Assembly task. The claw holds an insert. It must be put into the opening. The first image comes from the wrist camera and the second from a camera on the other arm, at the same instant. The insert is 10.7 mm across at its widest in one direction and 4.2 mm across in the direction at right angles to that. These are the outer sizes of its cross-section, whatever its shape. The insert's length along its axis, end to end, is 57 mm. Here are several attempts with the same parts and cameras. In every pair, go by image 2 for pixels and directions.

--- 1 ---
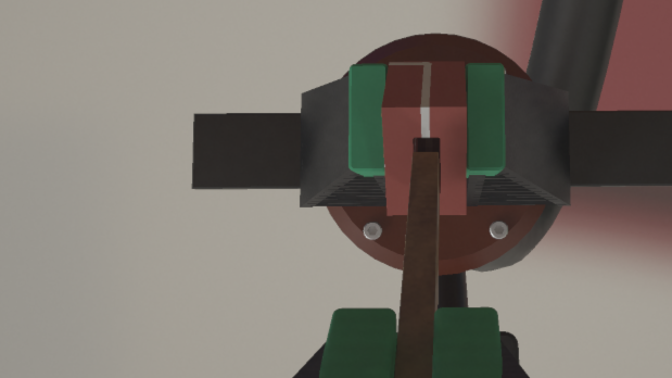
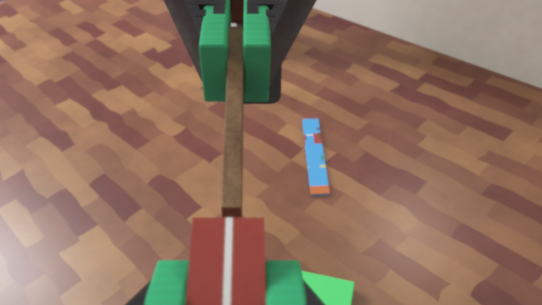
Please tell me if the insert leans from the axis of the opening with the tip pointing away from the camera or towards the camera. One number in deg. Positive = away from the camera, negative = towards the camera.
0

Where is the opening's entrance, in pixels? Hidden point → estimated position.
(231, 239)

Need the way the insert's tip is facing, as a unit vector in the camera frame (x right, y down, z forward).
[0.00, 0.82, -0.57]

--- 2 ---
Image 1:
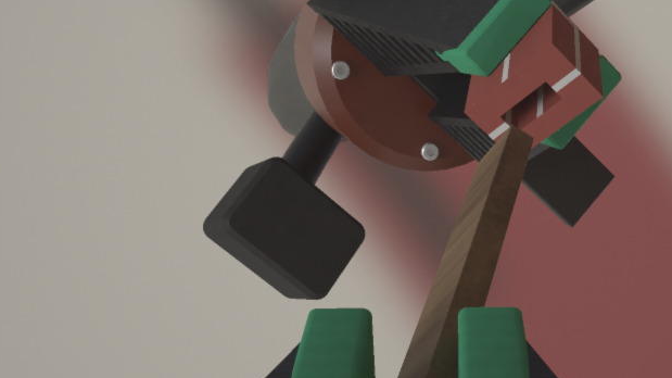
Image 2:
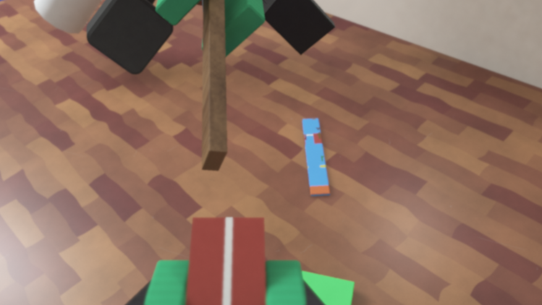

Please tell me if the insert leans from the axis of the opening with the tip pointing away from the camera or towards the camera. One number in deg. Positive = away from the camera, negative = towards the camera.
9

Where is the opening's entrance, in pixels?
(231, 239)

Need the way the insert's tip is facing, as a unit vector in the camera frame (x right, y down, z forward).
[0.04, 0.90, -0.43]

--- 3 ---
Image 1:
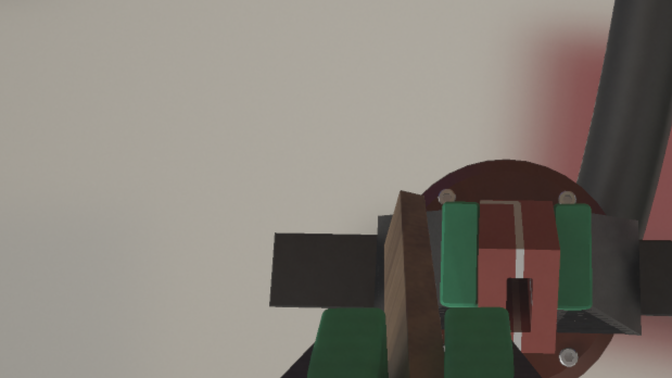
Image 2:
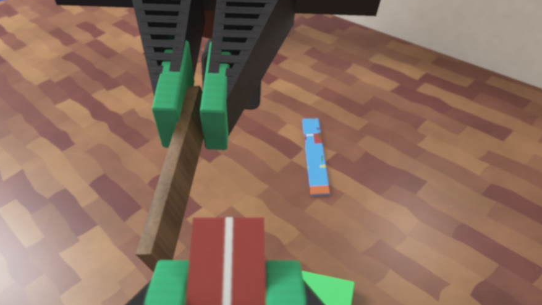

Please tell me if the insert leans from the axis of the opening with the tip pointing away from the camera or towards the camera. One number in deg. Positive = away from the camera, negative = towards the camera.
-2

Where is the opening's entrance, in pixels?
(231, 239)

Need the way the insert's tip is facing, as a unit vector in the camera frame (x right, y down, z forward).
[-0.13, 0.78, -0.61]

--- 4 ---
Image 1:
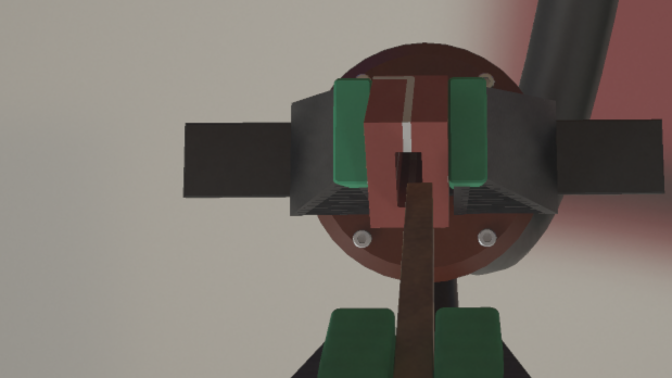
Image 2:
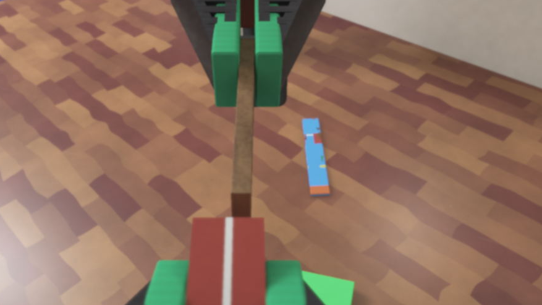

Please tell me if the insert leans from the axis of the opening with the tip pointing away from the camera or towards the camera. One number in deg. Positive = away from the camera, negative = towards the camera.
-8

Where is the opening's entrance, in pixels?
(231, 239)

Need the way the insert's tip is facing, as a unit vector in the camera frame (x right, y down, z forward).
[-0.02, 0.73, -0.68]
